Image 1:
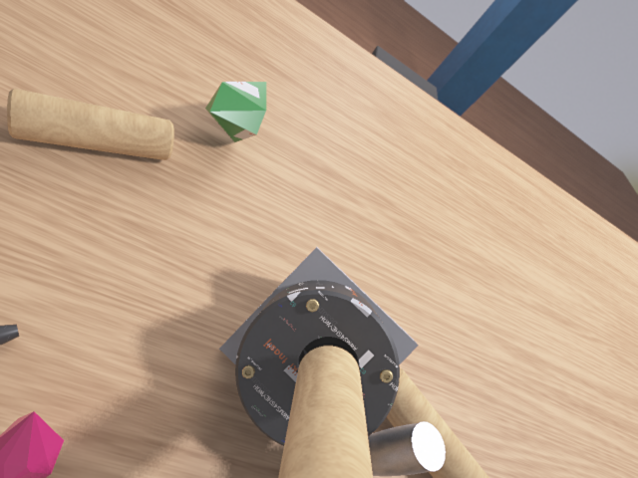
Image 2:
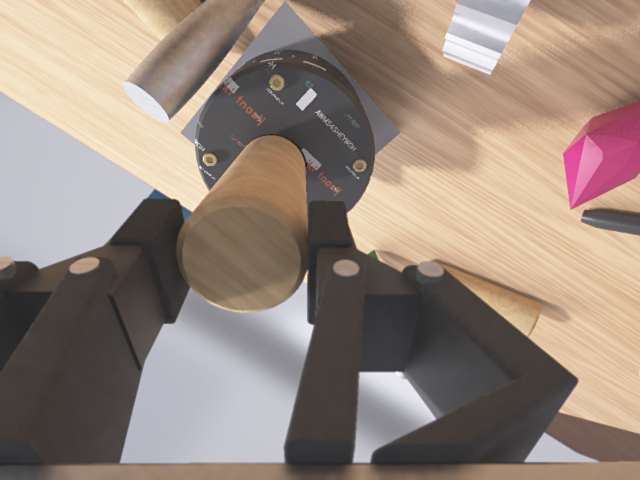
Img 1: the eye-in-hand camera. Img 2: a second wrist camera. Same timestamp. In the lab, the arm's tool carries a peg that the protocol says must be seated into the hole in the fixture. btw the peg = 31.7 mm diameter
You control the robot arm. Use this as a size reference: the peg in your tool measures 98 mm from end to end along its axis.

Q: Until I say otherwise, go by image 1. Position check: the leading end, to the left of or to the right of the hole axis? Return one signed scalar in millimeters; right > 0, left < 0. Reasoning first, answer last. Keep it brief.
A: Leading end at (328, 372), hole at (328, 367)
Gap along the axis ≈ 3.9 mm
Pushed straight in, it lands at (328, 369)
Its miss has a component of 0.2 px right
Scale that way ≈ 1.89 px/mm
Offset = 0.2 / 1.89 = 0.1 mm
So: +0.1
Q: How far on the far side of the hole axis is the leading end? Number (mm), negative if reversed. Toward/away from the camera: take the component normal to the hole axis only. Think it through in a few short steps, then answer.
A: Image 1: leading end at (328, 372), hole at (328, 367)
Image 2: leading end at (272, 168), hole at (273, 167)
Let g be the gap along the axis, d the offset away from image 1's camera, and s the offset to the right in image 1
s ≈ 0.1 mm
In image 1 it looks 2.3 mm out along the axis: 0.34 g + 0.94 d = 2.3
In image 2 it looks 0.6 mm out along the axis: 0.4 g - 0.88 d + 0.28 s = 0.6
Solving: g = 3.8 mm, d = 1.1 mm
So: +1.1
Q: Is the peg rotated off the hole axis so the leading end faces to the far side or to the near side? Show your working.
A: Leading end at (328, 372)
50 mm back along its center line: (326, 443)
If it were straight, that would be at (330, 422)
The difference has a component of 22.0 px to the far side
At about 2.61 px/mm, that's 22.0 / 2.61 = 8.4 mm
Its back end leans asin(8.4 / 50) = 10° that way, so its leading end points to the near side
So: Near side
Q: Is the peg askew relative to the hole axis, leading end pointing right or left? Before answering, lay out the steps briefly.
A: Leading end at (328, 372)
50 mm back along its center line: (326, 443)
If it were straight, that would be at (330, 422)
The difference has a component of 4.8 px left
At about 2.62 px/mm, that's 4.8 / 2.62 = 1.8 mm
Its back end leans asin(1.8 / 50) = 2° that way, so its leading end points right
So: Right
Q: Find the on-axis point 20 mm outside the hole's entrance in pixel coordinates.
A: (329, 383)
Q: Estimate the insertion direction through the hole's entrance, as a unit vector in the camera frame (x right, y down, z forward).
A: [0.01, -0.01, 1.00]
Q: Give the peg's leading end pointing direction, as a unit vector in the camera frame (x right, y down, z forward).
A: [0.04, -0.18, 0.98]
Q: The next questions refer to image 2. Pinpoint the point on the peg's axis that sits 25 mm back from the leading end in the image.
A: (268, 181)
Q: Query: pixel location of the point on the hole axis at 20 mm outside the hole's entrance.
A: (269, 184)
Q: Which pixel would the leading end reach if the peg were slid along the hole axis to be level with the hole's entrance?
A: (273, 165)
